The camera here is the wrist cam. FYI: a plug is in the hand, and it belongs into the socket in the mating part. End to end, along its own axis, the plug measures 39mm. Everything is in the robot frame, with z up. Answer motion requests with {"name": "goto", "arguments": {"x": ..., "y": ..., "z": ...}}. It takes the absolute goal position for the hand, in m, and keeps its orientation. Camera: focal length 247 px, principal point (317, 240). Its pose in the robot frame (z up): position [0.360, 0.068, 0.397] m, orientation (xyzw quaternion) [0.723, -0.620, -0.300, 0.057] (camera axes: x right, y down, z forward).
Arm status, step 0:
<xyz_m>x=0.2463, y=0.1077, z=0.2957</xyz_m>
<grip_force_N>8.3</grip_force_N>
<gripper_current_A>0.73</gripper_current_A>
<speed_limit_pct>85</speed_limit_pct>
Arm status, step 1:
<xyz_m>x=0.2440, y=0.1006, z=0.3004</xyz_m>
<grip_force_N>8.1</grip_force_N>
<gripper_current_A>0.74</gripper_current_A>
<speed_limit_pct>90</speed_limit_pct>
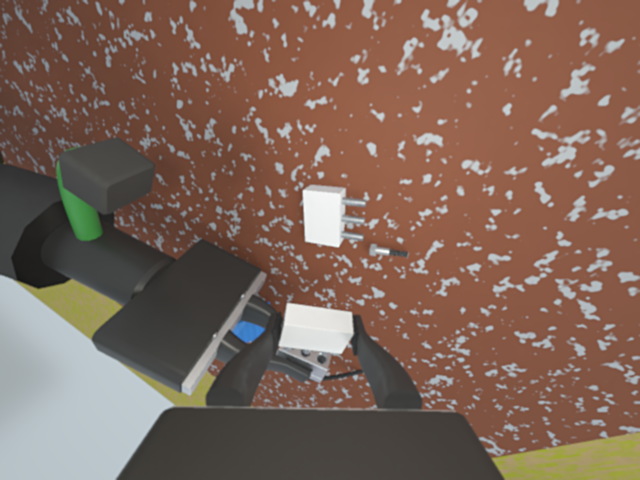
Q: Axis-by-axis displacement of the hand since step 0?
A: x=-0.0023, y=-0.0071, z=0.0047

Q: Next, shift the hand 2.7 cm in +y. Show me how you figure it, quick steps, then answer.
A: Now at x=0.2440, y=0.1006, z=0.3004
Move by x=0.0000, y=0.0270, z=0.0000
x: 0.2440 + 0.0000 = 0.2440
y: 0.1006 + 0.0270 = 0.1276
z: 0.3004 + 0.0000 = 0.3004
=> {"name": "goto", "arguments": {"x": 0.2440, "y": 0.1276, "z": 0.3004}}

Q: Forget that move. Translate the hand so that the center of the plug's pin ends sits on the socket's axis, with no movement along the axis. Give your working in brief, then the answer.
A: Now at x=0.2440, y=0.1006, z=0.3004
Move by x=0.0007, y=0.0003, z=-0.0055
x: 0.2440 + 0.0007 = 0.2447
y: 0.1006 + 0.0003 = 0.1009
z: 0.3004 - 0.0055 = 0.2949
=> {"name": "goto", "arguments": {"x": 0.2447, "y": 0.1009, "z": 0.2949}}
